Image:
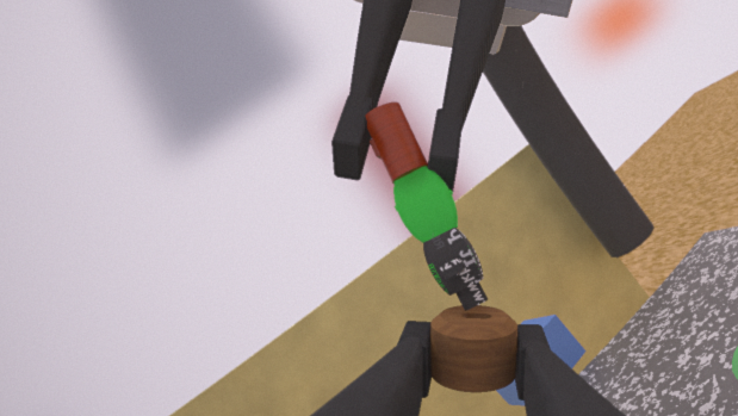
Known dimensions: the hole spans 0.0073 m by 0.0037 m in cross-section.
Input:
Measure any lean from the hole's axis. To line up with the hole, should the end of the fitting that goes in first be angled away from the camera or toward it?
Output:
away

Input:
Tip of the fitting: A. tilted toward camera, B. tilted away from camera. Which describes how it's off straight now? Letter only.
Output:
A

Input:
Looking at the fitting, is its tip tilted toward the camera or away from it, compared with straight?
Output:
toward

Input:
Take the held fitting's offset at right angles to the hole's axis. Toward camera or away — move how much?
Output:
1.9 mm toward the camera.

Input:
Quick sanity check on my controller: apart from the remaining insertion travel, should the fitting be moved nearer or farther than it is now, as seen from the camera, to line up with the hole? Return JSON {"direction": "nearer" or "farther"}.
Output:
{"direction": "nearer"}

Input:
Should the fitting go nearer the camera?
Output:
Yes

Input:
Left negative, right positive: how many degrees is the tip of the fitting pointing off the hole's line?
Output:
29°

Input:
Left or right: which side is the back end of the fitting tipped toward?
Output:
Left

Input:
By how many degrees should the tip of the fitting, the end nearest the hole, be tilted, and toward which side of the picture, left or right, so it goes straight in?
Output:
29° to the left
